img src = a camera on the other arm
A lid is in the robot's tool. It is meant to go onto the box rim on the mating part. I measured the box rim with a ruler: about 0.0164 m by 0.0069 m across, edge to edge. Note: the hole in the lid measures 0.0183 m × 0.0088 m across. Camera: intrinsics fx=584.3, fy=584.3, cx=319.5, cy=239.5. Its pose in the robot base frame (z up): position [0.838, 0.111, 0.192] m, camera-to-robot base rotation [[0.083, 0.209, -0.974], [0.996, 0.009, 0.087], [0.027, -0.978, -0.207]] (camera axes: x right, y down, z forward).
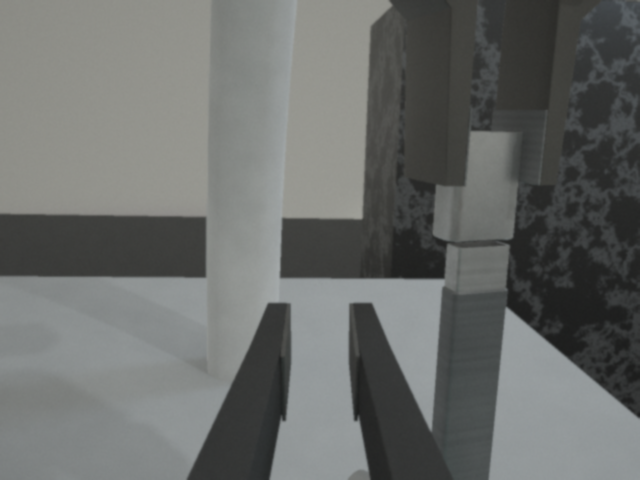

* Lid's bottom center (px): (472, 236)
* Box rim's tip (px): (478, 244)
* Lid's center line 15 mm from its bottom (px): (477, 183)
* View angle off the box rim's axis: 78.4°
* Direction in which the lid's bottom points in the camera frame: [-0.03, 0.98, 0.21]
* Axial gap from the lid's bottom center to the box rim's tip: 1.7 mm
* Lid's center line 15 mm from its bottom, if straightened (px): (477, 183)
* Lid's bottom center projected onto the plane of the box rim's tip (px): (472, 242)
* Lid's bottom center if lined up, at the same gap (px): (478, 238)
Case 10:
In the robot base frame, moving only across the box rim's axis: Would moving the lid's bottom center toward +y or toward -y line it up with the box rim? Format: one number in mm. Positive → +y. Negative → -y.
+0.9
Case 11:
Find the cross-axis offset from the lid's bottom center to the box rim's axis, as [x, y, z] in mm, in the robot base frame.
[2.7, 0.9, 0.0]
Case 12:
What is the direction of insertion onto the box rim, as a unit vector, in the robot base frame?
[0.00, 0.00, -1.00]
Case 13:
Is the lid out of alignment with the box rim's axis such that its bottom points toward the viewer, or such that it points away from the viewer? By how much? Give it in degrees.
0.0°
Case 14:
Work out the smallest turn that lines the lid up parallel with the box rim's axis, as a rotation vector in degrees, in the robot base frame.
[0, 0, 0]
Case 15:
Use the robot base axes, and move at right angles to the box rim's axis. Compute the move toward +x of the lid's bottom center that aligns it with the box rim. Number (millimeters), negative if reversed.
+2.7
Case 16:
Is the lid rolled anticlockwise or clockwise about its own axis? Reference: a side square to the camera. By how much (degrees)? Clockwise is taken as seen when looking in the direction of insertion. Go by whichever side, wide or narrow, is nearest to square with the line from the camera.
35.2° anticlockwise
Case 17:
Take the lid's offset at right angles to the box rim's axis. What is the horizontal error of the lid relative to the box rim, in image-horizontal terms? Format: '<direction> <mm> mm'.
left 1.8 mm
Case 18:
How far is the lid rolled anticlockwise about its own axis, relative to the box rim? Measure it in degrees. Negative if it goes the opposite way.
+1.6
